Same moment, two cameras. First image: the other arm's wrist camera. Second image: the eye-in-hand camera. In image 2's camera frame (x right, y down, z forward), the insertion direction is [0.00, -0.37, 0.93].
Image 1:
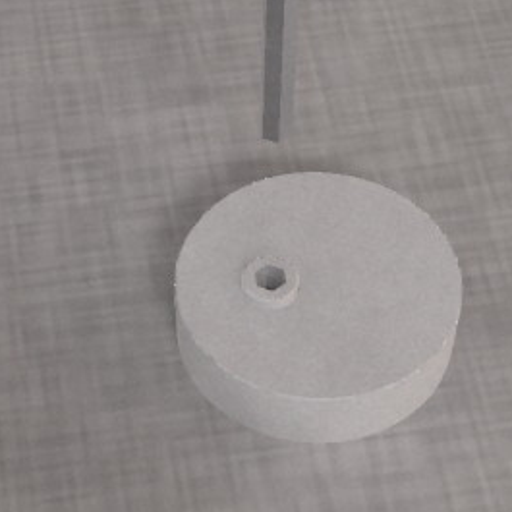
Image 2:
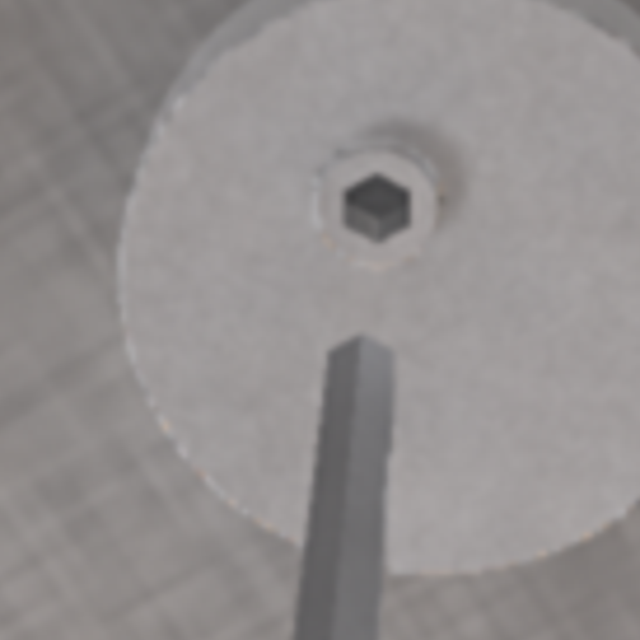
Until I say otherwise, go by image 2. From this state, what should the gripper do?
It's lined up and straight, so push it straight in.

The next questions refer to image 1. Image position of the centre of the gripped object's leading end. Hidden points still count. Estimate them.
x=275, y=132

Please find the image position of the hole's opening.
x=270, y=277

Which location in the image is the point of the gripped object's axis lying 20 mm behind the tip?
x=280, y=20

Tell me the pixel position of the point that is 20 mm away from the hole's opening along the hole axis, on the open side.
x=273, y=191

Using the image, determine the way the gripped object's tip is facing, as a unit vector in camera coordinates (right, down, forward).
[-0.02, 0.49, 0.87]

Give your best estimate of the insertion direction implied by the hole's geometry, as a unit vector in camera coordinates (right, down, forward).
[-0.02, 0.49, 0.87]

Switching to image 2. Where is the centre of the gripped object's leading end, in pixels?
x=362, y=367

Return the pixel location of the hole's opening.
x=377, y=208

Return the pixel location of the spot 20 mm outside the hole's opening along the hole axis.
x=368, y=302

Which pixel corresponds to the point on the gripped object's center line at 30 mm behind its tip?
x=343, y=570

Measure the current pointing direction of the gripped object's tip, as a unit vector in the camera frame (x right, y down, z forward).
[0.00, -0.37, 0.93]

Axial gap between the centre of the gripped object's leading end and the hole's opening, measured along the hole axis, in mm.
32 mm

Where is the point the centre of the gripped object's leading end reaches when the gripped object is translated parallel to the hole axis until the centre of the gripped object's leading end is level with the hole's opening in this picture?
x=377, y=207

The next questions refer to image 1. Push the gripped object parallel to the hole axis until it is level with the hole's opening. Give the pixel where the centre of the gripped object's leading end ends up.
x=270, y=277

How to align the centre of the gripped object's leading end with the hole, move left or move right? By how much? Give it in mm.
0 mm

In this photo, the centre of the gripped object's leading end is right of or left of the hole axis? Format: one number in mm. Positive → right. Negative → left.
0
